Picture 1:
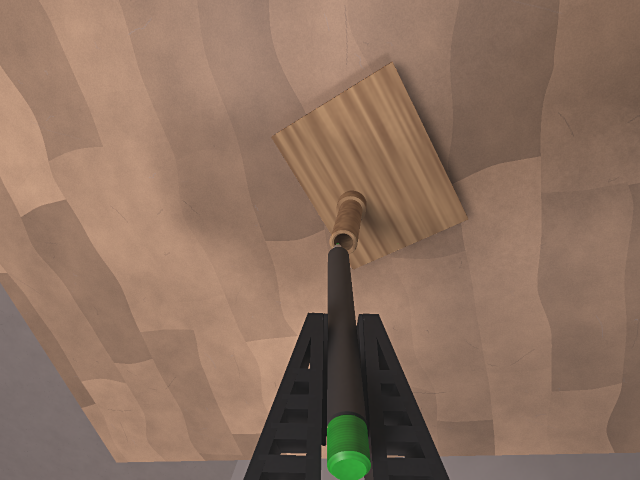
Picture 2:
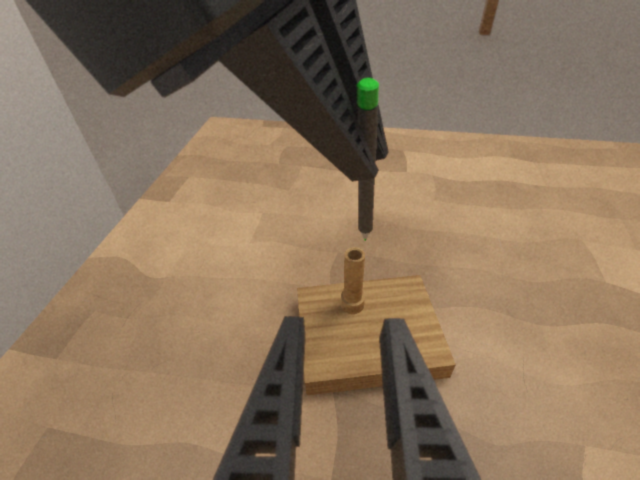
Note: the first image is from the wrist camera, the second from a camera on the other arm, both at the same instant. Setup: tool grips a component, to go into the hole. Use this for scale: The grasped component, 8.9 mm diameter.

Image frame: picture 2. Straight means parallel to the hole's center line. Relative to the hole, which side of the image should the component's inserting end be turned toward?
Left
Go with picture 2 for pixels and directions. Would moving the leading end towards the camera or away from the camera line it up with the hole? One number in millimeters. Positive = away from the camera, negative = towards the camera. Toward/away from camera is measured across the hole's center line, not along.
1
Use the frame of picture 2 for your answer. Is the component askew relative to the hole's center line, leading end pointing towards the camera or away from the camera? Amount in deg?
7° away
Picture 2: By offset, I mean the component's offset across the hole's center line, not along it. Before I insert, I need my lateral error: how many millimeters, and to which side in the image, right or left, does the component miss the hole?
6 mm, right
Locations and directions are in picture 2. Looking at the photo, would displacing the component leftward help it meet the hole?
Yes
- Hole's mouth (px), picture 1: [343, 243]
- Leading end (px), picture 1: [337, 243]
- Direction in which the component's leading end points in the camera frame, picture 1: [0.02, -0.41, 0.91]
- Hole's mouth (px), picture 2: [354, 254]
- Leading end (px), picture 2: [365, 240]
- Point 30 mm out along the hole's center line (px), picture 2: [356, 219]
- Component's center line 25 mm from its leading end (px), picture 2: [365, 213]
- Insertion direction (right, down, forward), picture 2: [0.03, 0.72, 0.69]
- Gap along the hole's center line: 14 mm
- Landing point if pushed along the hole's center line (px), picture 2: [364, 255]
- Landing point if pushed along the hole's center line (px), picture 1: [340, 231]
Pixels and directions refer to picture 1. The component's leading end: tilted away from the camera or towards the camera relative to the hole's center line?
Away
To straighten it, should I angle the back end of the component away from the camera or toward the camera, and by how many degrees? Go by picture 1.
Away from the camera, 2 degrees
